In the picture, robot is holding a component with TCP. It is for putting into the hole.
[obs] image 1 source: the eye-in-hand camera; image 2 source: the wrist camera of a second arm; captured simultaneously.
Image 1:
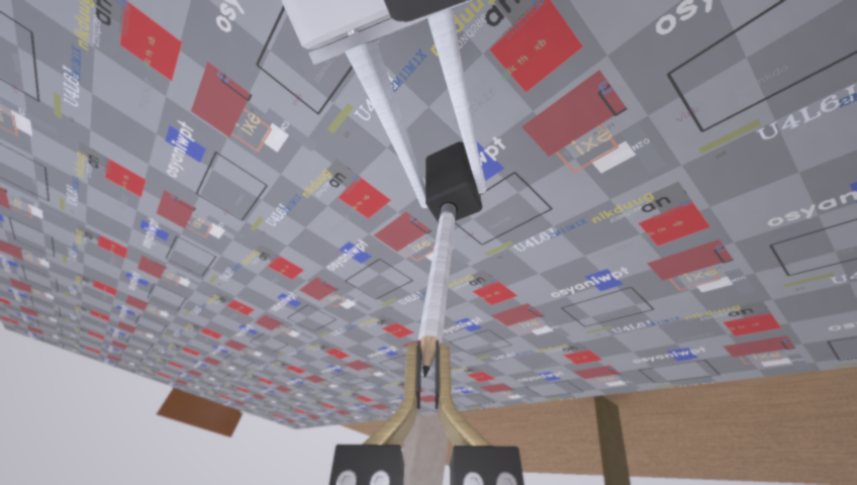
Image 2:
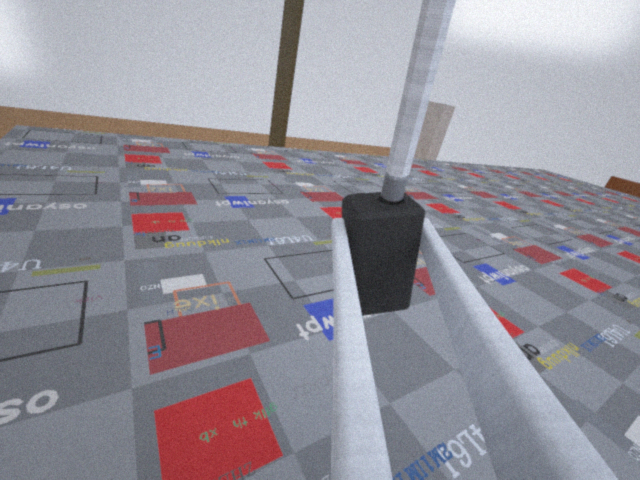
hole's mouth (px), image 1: (448, 209)
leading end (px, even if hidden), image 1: (448, 208)
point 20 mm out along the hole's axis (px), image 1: (450, 232)
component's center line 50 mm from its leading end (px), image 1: (440, 263)
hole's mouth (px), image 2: (390, 199)
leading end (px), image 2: (391, 197)
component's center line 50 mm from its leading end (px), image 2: (427, 47)
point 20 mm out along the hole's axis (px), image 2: (396, 148)
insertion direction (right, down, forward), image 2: [0.02, 0.87, 0.49]
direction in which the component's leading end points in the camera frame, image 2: [-0.06, 0.78, 0.63]
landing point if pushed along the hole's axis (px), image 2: (390, 201)
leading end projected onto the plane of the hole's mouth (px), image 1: (448, 207)

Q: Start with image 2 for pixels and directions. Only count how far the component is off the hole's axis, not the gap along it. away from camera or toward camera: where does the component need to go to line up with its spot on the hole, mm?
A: away from camera, 1 mm

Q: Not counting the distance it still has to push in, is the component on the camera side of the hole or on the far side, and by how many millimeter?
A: On the camera side, 1 mm.

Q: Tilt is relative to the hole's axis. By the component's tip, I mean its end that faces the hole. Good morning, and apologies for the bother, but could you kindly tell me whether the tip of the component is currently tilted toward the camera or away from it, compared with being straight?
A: Away

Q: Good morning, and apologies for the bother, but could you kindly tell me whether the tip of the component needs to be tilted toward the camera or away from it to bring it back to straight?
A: Toward

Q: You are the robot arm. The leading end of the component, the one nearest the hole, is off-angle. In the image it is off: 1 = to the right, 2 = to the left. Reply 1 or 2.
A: 2
